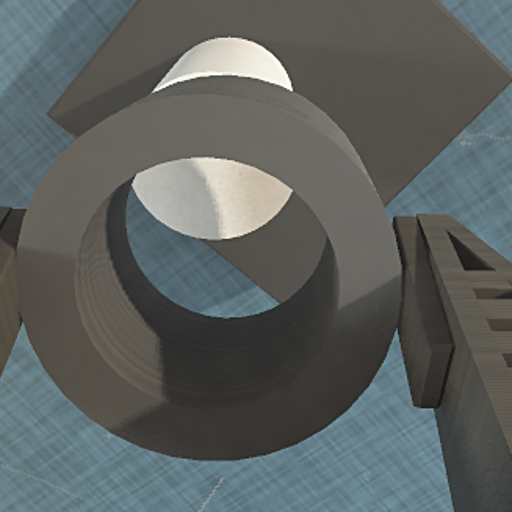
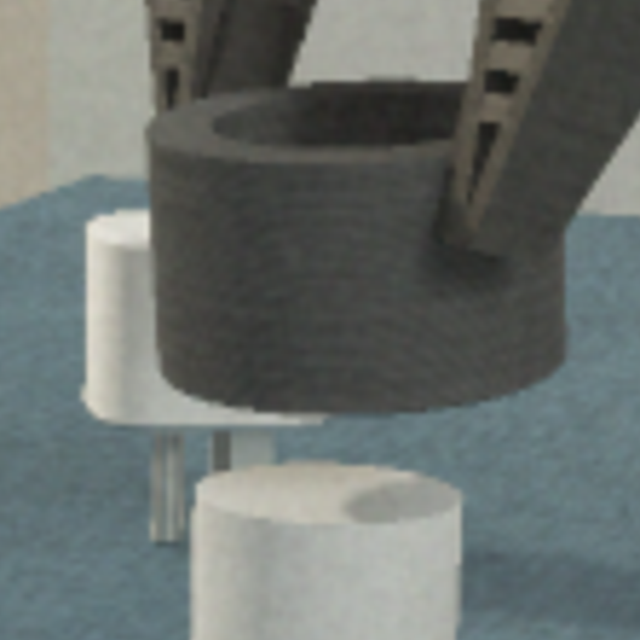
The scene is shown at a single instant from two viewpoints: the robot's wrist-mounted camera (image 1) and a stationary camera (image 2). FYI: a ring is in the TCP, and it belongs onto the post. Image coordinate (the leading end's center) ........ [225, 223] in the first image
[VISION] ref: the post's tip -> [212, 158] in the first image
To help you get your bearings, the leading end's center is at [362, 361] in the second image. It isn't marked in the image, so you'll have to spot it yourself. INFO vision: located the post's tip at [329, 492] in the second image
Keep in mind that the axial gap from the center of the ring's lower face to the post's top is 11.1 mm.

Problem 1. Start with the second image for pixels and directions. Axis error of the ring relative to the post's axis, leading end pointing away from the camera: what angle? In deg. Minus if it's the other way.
4

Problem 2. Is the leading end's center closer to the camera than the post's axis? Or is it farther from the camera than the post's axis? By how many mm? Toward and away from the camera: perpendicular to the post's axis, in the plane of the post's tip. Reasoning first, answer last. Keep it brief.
The second image: leading end at [362, 361], post at [329, 492]
The first image: leading end at [225, 223], post at [212, 158]
Let g be the gap along the axis, d the offset away from the second image's camera, and s the offset to the right in the second image
s ≈ 2.6 mm
In the second image it looks 12.0 mm out along the axis: 0.97 g + 0.22 d = 12.0
In the first image it looks 4.0 mm across the axis (right is positive): 0.95 d - 0.32 s = 4.0
Solving: g = 11.2 mm, d = 5.1 mm
So: farther, 5.1 mm

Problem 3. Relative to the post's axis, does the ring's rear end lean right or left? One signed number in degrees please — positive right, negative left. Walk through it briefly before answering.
Leading end at [362, 361]
20 mm back along its center line: [355, 140]
If it were straight, that would be at [370, 137]
The difference has a component of 15.2 px left
At about 11.17 px/mm, that's 15.2 / 11.17 = 1.4 mm
Its rear end leans asin(1.4 / 20) = 4° that way, so its leading end points right
So: -4
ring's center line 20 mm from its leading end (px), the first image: [208, 281]
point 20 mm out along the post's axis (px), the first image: [196, 210]
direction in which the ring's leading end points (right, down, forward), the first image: [0.06, -0.22, 0.97]
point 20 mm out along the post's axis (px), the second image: [336, 271]
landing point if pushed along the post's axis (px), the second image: [357, 481]
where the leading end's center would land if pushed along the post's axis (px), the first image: [231, 193]

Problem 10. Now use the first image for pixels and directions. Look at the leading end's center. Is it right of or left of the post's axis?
right

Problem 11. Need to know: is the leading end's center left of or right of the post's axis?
right
